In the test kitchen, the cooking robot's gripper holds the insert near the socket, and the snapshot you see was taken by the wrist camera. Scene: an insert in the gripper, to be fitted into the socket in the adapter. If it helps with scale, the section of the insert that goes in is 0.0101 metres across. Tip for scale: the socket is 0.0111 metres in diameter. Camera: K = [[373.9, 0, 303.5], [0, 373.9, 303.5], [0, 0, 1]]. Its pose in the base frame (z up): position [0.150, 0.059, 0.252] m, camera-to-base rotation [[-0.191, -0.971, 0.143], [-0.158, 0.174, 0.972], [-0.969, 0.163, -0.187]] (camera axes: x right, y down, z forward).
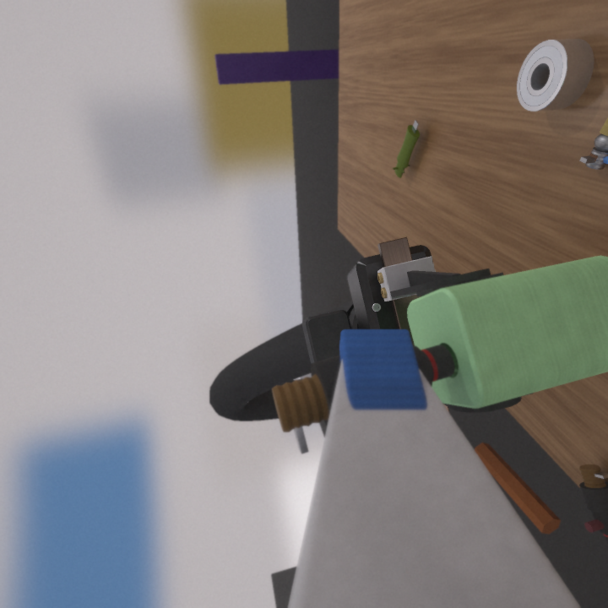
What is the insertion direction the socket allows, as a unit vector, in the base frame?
[0.03, 0.00, -1.00]

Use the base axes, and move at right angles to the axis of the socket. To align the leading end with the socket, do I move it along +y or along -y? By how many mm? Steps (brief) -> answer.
Move toward the bottom of the picture ≈ 0.2 mm, along [-0.99, -0.10, -0.03]
Move to the far side ≈ 0.3 mm, along [-0.10, 1.00, -0.01]
y: 0.2 × -0.1 + 0.3 × 1.0 = 0.3 mm
Answer: +y, 0.3 mm

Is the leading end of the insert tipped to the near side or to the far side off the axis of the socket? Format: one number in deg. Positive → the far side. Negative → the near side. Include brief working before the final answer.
If it were straight, the insert would be seen about 61° from end-on
It's seen about 62° from end-on
Its rear end leans 62 - 61 = 1° to the far side, so its leading end points to the near side
Answer: -1

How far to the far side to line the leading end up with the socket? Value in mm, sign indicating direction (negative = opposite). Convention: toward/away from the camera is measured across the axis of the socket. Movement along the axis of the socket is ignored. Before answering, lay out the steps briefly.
Leading end at [445, 360], socket at [447, 360]
Gap along the axis ≈ 1.0 mm
Pushed straight in, it lands at [447, 359]
Its miss has a component of 0.5 px to the near side
Scale that way ≈ 1.65 px/mm
Offset = 0.5 / 1.65 = 0.3 mm
Answer: 0.3

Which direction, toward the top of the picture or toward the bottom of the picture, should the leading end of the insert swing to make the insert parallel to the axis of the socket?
down

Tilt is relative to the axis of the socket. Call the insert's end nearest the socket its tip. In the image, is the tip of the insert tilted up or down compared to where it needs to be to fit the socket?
up

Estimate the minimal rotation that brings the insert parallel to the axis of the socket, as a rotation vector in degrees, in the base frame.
[1, 2, 0]

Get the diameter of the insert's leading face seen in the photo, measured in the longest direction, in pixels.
32 px

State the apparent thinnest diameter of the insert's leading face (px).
15 px

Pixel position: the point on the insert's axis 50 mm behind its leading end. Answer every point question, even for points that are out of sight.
[289, 406]

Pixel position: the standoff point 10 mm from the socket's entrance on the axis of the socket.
[418, 367]

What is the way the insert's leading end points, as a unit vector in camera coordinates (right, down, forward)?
[0.95, -0.24, 0.18]

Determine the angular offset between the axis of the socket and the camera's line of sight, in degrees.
61°
